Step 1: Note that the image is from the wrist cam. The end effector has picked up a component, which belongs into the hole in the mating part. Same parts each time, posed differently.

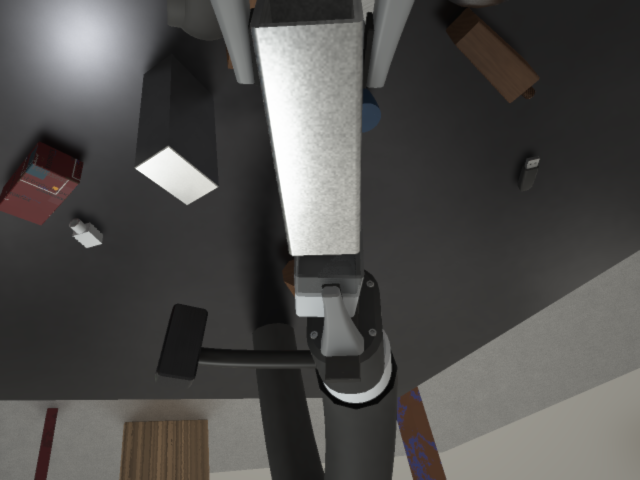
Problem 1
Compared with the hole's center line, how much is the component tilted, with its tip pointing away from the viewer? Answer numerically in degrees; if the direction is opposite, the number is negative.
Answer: -9

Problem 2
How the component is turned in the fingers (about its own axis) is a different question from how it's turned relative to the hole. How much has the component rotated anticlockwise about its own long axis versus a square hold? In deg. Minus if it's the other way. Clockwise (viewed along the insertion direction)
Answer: 0

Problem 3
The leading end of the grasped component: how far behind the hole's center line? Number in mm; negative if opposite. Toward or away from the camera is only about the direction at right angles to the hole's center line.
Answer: -7.6
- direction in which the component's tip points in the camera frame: [0.06, 0.66, 0.75]

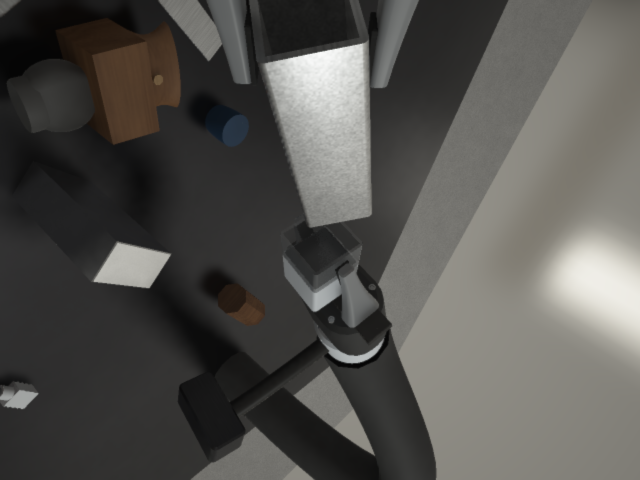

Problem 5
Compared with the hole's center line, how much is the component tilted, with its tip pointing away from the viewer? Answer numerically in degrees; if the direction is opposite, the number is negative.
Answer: +7

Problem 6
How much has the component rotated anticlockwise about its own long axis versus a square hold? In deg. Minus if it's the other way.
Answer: +9

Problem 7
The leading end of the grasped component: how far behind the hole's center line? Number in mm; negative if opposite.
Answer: -5.3
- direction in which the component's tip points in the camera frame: [0.11, 0.43, 0.90]

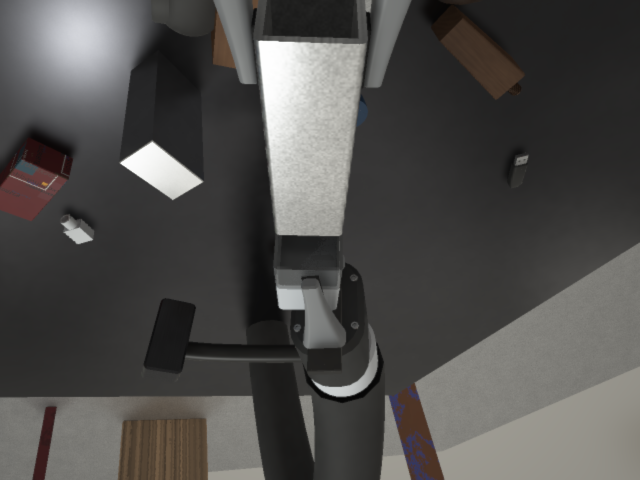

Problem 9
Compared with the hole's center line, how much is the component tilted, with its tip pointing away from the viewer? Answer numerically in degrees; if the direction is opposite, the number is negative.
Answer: 0

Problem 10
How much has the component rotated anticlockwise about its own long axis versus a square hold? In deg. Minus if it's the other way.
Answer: 0

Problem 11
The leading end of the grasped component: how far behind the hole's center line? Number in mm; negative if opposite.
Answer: 0.0
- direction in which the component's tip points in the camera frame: [-0.03, 0.52, 0.85]

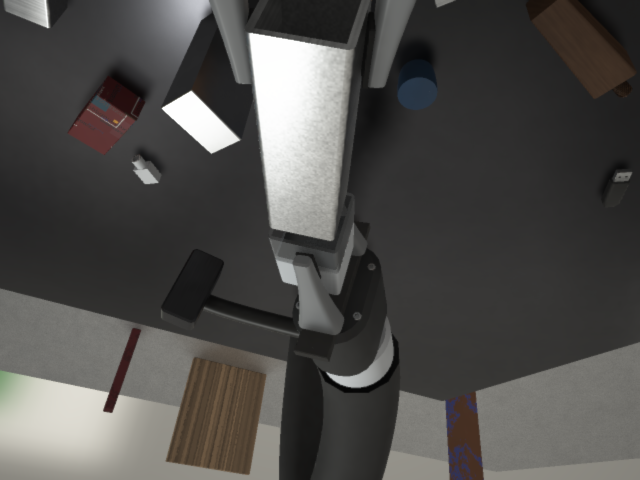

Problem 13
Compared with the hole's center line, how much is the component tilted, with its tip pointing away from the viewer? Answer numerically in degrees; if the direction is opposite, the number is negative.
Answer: -2

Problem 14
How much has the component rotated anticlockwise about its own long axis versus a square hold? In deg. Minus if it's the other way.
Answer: -13

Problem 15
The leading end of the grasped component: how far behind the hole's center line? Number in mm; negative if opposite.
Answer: -2.1
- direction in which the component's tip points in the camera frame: [-0.03, 0.52, 0.85]

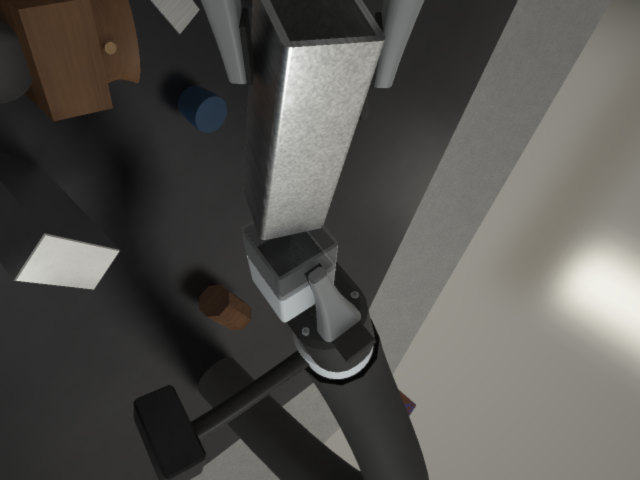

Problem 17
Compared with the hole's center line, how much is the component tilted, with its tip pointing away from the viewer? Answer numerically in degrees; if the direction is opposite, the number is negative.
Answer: +1

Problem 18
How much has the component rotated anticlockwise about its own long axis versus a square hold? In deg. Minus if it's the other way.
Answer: +21

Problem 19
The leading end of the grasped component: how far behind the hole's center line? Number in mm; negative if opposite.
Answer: +7.9
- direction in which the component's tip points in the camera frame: [-0.18, 0.52, 0.84]
